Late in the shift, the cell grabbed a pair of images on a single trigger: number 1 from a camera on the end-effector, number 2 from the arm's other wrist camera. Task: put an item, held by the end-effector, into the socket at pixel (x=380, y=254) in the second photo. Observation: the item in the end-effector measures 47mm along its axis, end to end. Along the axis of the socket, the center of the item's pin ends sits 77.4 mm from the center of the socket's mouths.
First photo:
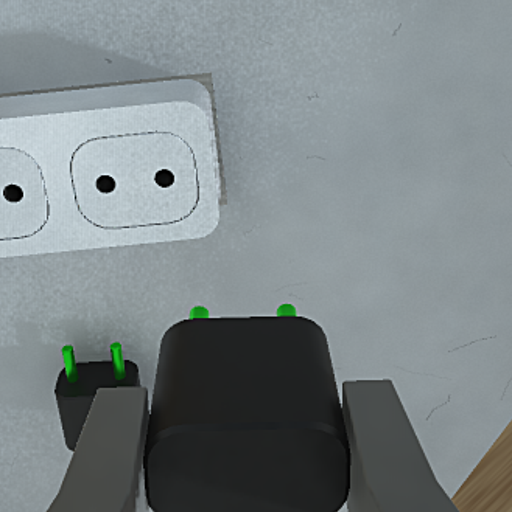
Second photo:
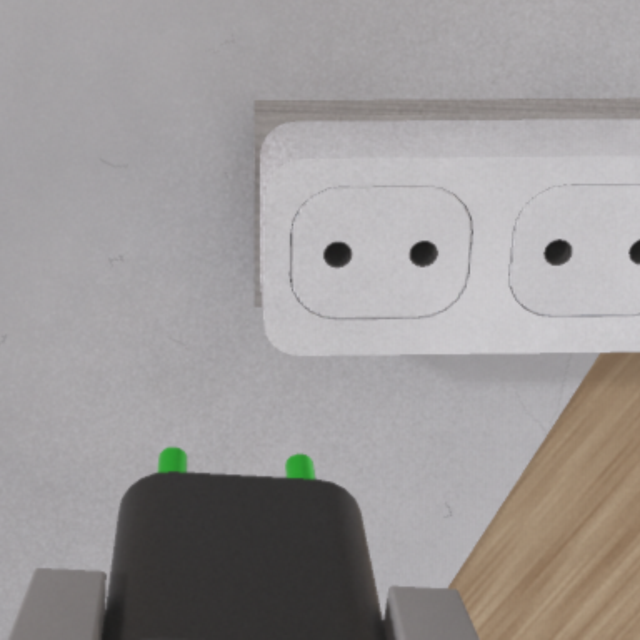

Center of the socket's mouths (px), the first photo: [135, 181]
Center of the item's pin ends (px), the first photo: [242, 312]
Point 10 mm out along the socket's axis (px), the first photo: [130, 194]
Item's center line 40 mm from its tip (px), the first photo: [246, 447]
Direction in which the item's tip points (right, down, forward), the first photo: [-0.02, -0.30, 0.95]
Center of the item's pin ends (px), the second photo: [236, 460]
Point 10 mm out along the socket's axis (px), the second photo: [387, 273]
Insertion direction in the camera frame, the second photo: [-0.02, -0.36, 0.93]
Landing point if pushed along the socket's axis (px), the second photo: [229, 249]
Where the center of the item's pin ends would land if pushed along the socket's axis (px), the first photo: [238, 175]
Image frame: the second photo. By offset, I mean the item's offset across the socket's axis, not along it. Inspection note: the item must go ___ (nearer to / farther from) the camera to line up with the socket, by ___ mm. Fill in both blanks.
Farther from, 8.1 mm
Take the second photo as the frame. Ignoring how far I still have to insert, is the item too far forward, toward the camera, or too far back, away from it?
It's too far forward.
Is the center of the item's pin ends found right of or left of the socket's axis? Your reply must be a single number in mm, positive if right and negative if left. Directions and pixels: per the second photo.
-32.3
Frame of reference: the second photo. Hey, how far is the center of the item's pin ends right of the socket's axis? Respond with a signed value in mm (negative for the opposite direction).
-32.3
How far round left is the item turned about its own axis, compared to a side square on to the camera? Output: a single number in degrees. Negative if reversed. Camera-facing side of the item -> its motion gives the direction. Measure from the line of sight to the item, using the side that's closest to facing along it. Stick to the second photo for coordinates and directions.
-6
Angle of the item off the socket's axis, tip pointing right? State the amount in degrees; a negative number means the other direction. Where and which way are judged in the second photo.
0
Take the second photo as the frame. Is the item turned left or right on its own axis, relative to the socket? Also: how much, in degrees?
Right, 5°
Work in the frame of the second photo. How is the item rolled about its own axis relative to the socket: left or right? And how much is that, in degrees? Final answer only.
Right, 5°
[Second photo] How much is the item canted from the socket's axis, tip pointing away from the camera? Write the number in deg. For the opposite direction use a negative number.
0
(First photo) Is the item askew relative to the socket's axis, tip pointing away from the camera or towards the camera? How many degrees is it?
0°
